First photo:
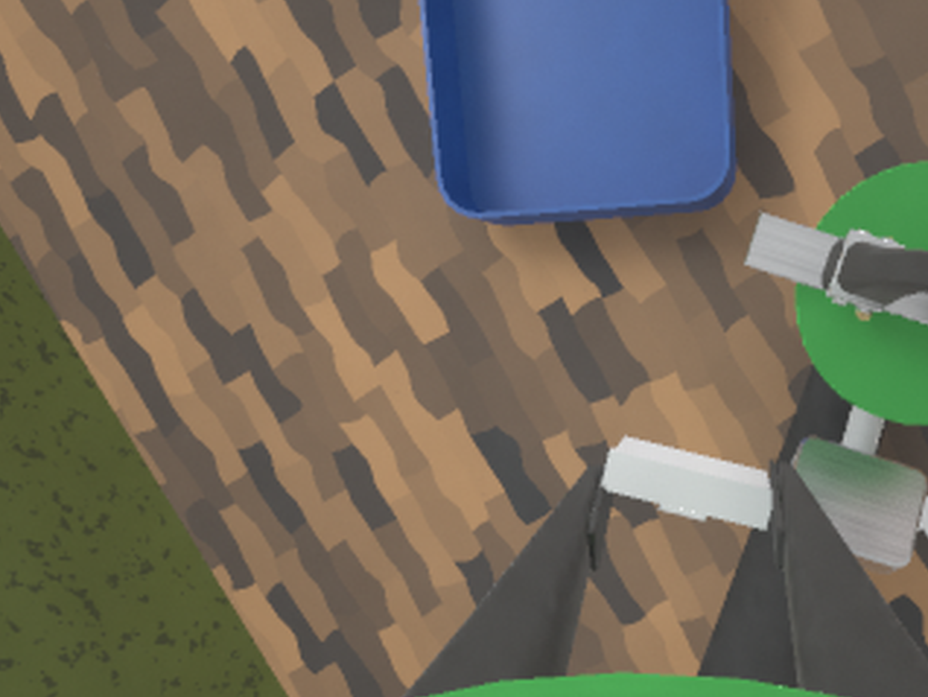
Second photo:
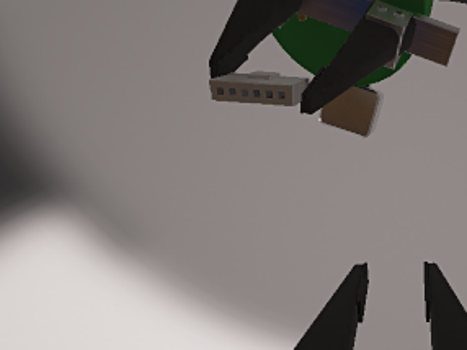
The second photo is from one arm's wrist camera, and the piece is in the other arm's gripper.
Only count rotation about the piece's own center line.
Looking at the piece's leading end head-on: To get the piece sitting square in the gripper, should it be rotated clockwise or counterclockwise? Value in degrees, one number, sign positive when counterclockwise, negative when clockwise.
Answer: -15.2
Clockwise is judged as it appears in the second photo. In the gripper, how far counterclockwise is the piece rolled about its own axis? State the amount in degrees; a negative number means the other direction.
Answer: 15.2
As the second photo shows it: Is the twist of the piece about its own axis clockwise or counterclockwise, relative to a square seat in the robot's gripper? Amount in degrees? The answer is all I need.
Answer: 15.2° counterclockwise
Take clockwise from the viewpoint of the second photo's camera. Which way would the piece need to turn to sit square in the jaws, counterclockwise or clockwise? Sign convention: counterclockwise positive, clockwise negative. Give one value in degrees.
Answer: -15.2
